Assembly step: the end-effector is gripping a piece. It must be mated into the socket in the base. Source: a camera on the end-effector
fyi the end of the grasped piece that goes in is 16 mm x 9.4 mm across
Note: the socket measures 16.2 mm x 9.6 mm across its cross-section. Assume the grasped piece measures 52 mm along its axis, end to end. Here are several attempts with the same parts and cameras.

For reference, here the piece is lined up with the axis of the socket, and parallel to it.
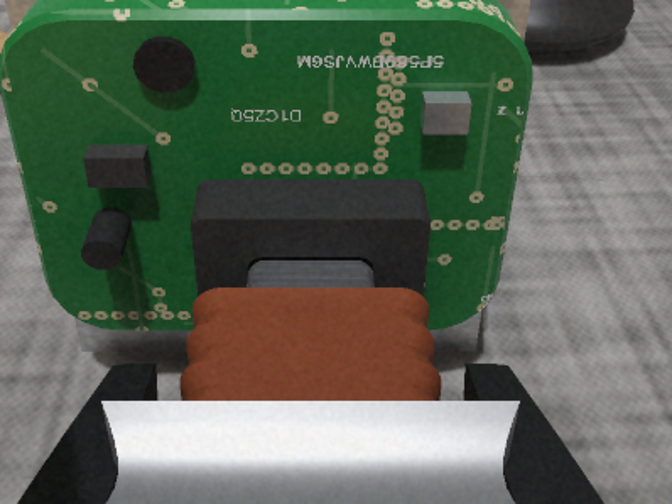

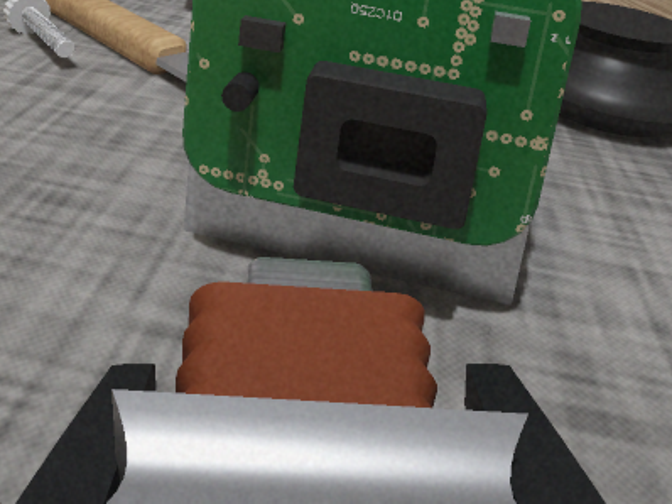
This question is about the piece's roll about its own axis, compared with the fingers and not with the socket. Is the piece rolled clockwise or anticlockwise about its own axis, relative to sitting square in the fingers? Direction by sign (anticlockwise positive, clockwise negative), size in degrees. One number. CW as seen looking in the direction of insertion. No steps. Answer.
-5

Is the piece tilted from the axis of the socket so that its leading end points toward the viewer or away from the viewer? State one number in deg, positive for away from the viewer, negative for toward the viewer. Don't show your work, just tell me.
-10
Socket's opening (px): (385, 152)
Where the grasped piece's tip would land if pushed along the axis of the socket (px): (342, 172)
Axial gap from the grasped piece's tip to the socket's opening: 31.0 mm

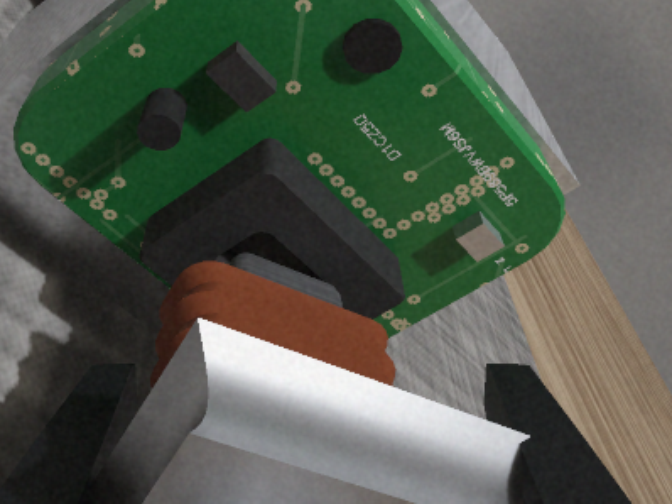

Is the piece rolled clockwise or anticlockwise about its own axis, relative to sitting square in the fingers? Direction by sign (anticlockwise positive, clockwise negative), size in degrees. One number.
-30

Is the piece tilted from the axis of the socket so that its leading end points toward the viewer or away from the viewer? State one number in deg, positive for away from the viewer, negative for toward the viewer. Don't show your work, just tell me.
5
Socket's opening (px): (275, 279)
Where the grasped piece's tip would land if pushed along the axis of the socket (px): (275, 279)
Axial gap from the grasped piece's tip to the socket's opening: 2.4 mm

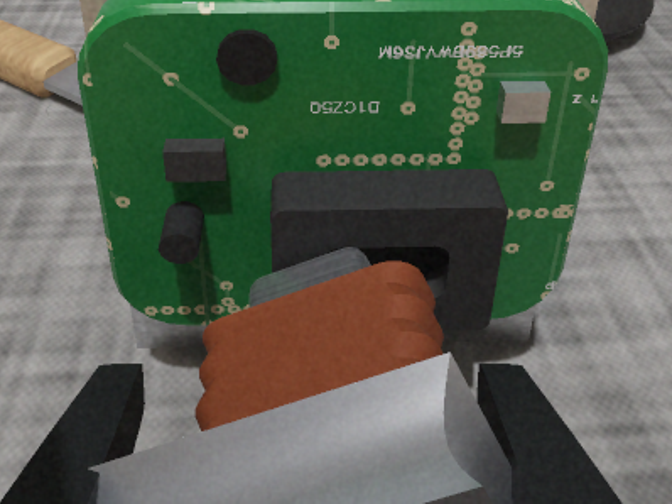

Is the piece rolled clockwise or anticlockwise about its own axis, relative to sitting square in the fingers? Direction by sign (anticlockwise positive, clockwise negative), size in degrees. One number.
24

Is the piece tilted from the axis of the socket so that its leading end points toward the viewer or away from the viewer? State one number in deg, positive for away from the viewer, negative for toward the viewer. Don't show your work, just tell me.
0
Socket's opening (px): (386, 274)
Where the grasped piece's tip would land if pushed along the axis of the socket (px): (315, 278)
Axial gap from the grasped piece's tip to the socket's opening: 1.1 mm

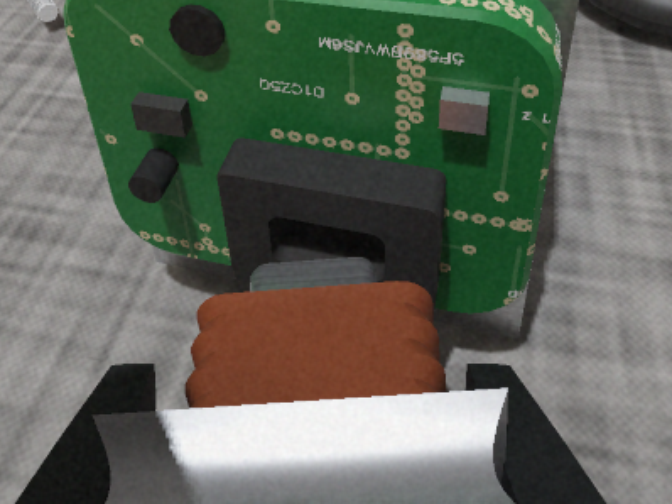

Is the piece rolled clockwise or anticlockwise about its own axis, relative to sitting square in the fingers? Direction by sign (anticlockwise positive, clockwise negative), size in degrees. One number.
6

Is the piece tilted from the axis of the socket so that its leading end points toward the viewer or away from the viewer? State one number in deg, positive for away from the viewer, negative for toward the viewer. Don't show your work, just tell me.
9
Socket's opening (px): (326, 249)
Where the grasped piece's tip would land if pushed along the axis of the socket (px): (326, 249)
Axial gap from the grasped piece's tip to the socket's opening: 5.7 mm
